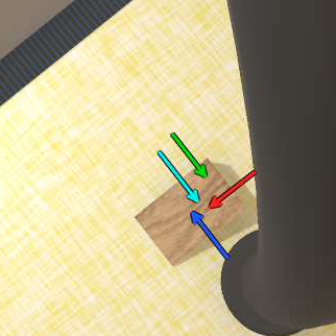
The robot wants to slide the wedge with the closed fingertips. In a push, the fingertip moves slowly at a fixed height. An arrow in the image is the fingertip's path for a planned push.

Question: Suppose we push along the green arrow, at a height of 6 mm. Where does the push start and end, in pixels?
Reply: From (172, 134) to (204, 175)

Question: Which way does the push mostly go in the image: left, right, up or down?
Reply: down

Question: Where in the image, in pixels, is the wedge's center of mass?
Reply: (199, 205)

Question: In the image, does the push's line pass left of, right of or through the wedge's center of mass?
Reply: Right of it

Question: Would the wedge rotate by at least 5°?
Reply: Yes.
